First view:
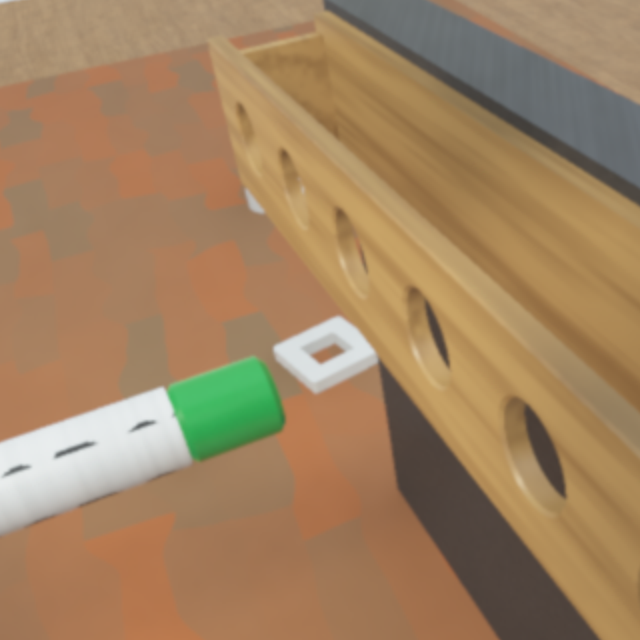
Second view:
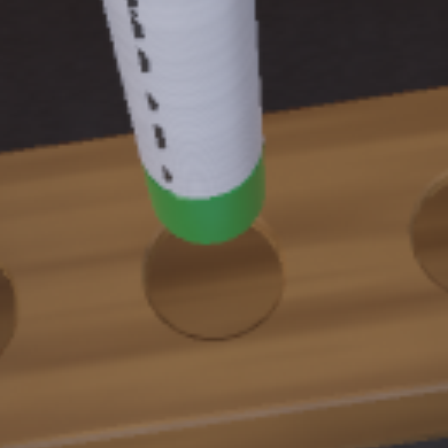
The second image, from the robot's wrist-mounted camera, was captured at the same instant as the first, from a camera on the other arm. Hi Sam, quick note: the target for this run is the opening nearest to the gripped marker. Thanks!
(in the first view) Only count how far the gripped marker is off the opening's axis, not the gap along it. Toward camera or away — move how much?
0.8 mm toward the camera.

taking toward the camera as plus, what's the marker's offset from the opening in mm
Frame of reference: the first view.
-0.8 mm
